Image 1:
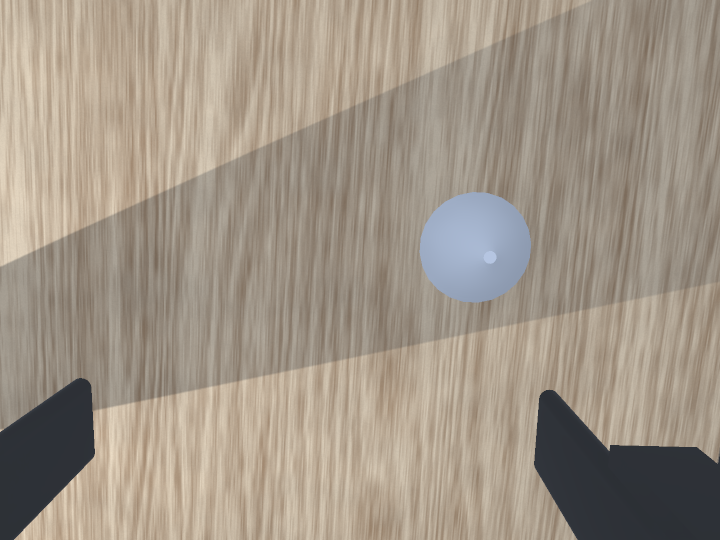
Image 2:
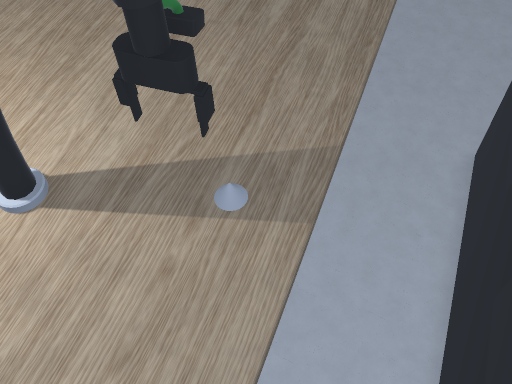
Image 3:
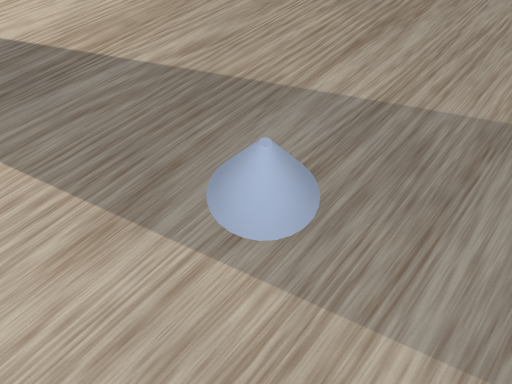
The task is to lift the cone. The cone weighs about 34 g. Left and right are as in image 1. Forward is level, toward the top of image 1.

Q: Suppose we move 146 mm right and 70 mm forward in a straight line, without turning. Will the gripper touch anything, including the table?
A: No.
